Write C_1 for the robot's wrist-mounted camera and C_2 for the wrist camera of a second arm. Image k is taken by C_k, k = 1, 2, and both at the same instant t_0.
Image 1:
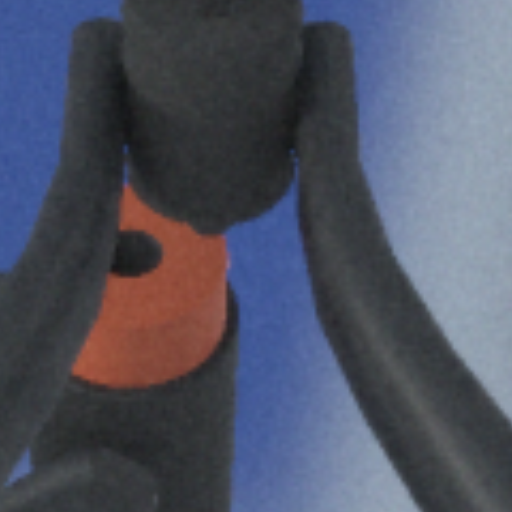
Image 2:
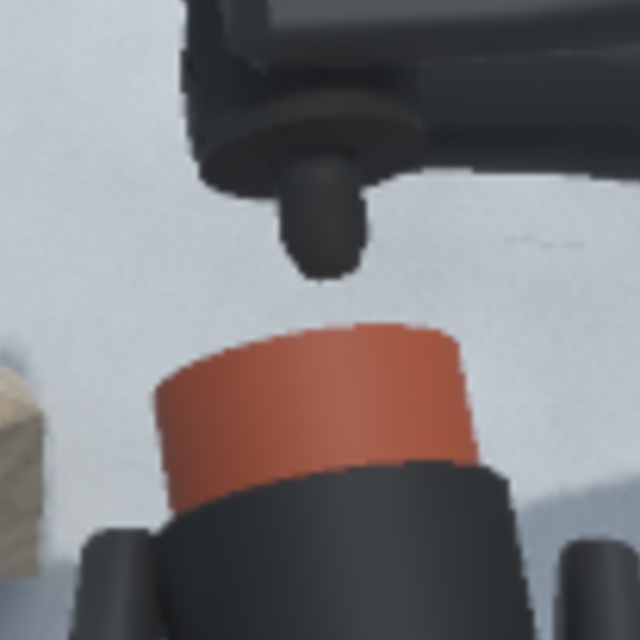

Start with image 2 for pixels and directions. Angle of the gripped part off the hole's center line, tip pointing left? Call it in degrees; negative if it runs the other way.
2
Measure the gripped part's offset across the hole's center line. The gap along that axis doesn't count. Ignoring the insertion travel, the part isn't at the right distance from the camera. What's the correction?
Bring it closer to the camera.
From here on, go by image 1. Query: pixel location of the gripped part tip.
[209, 222]
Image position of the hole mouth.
[129, 253]
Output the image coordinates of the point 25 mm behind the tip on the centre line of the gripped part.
[212, 23]
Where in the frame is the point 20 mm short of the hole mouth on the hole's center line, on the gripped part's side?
[127, 102]
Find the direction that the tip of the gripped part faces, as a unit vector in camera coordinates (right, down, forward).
[-0.01, 0.73, 0.68]
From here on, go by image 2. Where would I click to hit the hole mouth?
[305, 375]
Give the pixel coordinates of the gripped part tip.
[330, 272]
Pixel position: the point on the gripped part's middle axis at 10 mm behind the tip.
[310, 129]
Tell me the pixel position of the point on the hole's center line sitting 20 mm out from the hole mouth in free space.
[254, 76]
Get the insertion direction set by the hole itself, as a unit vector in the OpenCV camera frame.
[0.17, 0.97, -0.18]
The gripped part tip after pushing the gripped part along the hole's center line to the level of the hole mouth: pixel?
[353, 402]
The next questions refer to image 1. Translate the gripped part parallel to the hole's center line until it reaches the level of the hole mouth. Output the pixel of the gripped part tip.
[207, 288]
